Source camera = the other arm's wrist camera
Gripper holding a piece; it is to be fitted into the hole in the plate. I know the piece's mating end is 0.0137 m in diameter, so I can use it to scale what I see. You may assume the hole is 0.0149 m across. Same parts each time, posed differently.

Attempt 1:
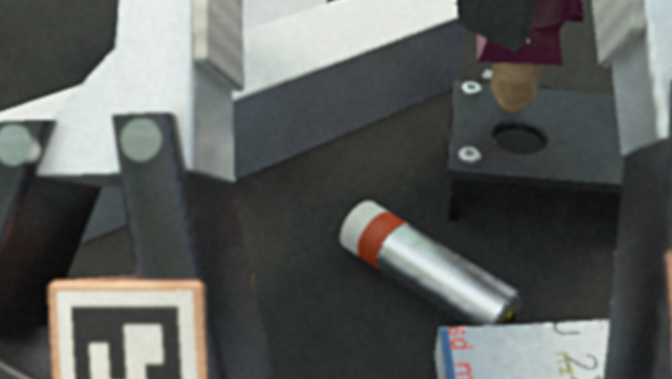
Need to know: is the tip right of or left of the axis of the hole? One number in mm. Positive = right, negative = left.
-4

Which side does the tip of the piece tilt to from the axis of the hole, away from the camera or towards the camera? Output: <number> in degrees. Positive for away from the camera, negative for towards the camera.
+5

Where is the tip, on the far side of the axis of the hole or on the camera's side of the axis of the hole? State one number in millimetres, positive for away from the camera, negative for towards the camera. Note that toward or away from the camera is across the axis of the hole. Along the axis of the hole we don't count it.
+10

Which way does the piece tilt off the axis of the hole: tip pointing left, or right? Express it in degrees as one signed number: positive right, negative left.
+2

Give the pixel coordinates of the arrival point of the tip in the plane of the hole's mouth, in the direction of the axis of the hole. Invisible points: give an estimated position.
(511, 113)

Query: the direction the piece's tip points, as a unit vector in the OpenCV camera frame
[0.01, 0.82, 0.57]

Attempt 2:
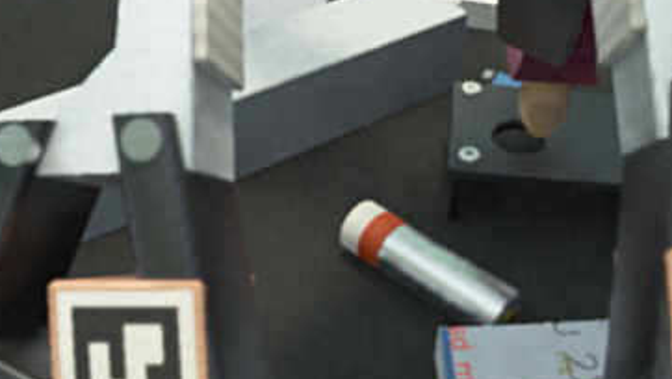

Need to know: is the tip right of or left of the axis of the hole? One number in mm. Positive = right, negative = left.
+5

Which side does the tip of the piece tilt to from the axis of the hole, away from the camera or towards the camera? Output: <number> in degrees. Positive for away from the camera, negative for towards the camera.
0

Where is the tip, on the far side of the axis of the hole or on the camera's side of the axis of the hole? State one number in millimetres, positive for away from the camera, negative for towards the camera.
-2

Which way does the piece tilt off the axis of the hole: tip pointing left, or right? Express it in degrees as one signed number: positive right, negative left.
0

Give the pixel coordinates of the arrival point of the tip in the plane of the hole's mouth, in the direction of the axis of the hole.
(536, 143)

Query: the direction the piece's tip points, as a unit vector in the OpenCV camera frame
[-0.05, 0.86, 0.51]

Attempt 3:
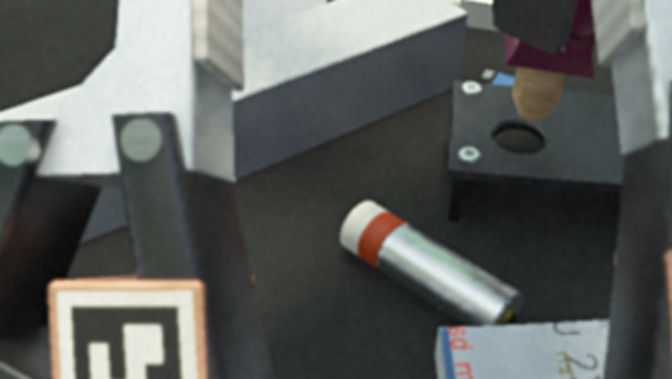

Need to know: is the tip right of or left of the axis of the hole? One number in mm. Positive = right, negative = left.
+2

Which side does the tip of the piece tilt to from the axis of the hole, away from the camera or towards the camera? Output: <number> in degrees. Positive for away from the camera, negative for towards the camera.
+3

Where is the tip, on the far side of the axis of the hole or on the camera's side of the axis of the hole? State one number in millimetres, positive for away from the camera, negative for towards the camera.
-1

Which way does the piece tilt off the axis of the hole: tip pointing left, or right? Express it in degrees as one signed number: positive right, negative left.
-5

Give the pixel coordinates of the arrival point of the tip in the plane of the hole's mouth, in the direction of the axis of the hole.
(526, 140)

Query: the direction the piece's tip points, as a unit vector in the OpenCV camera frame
[-0.11, 0.82, 0.57]

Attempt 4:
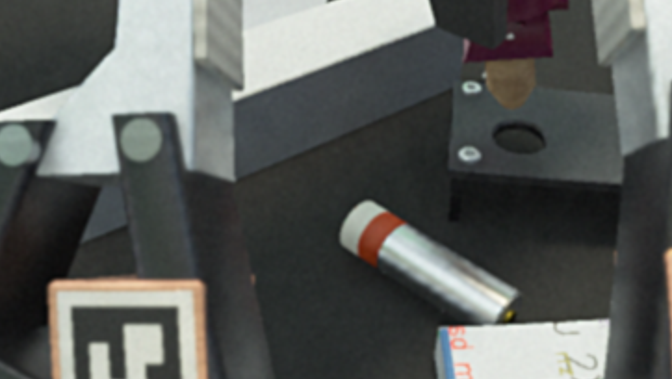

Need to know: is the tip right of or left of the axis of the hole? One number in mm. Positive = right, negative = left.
-4

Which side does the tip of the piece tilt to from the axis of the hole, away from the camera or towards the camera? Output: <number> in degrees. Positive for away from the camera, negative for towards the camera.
+7

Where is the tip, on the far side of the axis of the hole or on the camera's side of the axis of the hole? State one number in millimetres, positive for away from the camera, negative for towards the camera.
+3

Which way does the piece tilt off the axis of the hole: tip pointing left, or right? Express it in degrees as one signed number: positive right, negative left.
+10

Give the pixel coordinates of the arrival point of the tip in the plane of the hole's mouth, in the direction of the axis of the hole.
(508, 127)

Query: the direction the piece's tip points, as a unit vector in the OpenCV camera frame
[0.15, 0.81, 0.57]

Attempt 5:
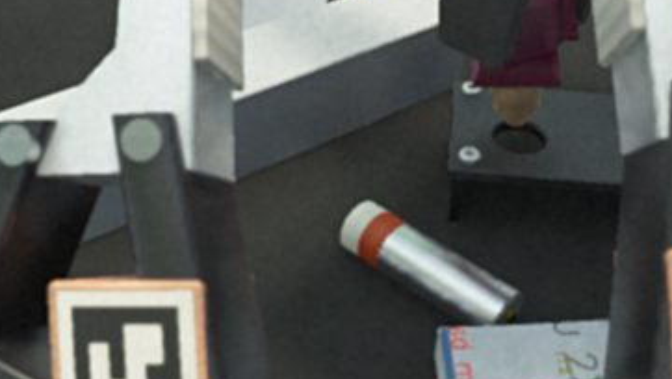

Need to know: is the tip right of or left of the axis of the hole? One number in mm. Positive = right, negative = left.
-2

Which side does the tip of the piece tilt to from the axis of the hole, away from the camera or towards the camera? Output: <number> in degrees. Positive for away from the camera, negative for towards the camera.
+13

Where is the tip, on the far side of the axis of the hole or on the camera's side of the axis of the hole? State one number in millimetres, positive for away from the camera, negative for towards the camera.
+5

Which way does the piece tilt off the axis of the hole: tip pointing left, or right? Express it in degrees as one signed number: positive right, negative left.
+7

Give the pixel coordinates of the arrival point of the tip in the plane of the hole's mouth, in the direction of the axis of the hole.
(514, 125)

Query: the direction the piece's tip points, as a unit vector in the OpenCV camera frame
[0.12, 0.74, 0.66]

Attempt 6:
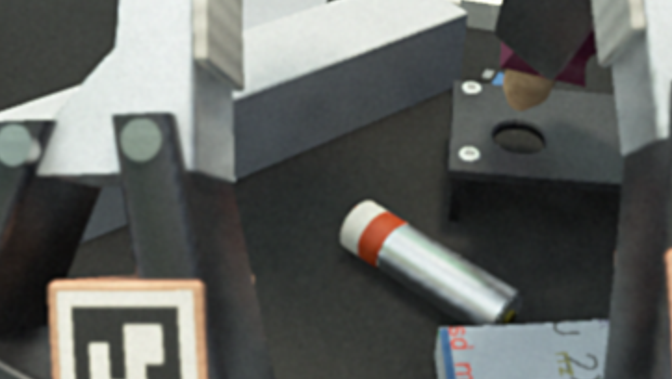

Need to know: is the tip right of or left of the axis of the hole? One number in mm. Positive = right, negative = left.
-2

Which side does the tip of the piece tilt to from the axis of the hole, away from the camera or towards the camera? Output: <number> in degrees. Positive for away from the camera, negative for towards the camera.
+15

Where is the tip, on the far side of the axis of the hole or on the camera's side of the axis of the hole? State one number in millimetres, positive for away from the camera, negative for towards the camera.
+4

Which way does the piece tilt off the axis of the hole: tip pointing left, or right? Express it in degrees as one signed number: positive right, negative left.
-11

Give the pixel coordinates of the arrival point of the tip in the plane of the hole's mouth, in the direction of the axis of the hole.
(514, 126)

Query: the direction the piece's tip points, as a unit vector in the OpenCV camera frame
[-0.18, 0.66, 0.73]

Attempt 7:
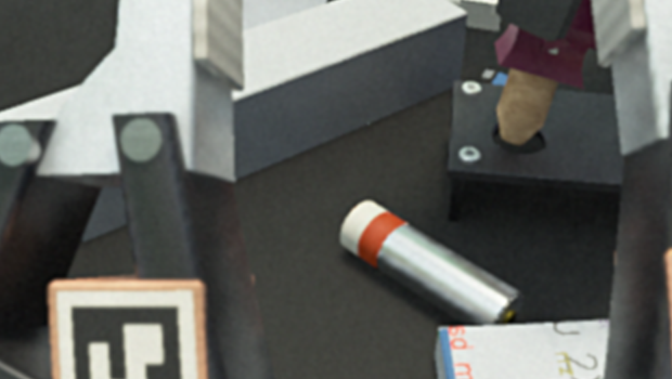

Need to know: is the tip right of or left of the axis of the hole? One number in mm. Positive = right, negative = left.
-2

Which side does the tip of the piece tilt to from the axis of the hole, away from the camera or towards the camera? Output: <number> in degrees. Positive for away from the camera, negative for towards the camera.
-16

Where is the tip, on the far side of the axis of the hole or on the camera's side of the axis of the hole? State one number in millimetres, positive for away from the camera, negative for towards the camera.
-5

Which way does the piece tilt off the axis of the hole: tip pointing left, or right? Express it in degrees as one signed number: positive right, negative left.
-9

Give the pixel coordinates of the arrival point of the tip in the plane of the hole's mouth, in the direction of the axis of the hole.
(511, 145)

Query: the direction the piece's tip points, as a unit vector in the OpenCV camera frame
[-0.26, 0.92, 0.29]

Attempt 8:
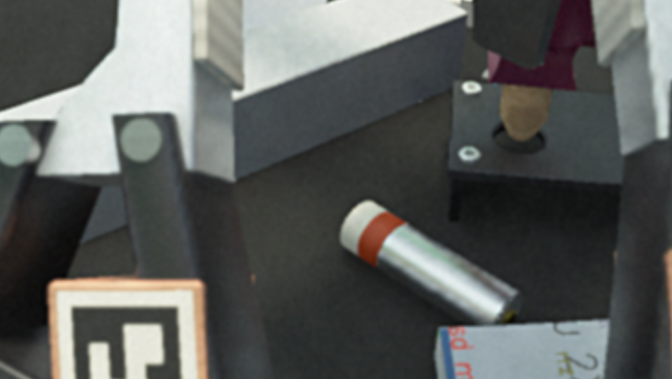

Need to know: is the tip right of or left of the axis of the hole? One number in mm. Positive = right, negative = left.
0

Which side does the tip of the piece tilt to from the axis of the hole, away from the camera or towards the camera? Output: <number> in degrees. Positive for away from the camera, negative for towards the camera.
0

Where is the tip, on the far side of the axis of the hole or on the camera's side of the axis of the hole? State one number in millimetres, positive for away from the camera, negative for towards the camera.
0

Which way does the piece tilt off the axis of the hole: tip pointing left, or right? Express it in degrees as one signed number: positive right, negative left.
0

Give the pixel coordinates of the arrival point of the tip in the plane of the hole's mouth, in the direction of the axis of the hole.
(519, 136)

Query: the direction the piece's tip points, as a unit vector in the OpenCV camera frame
[-0.05, 0.86, 0.51]
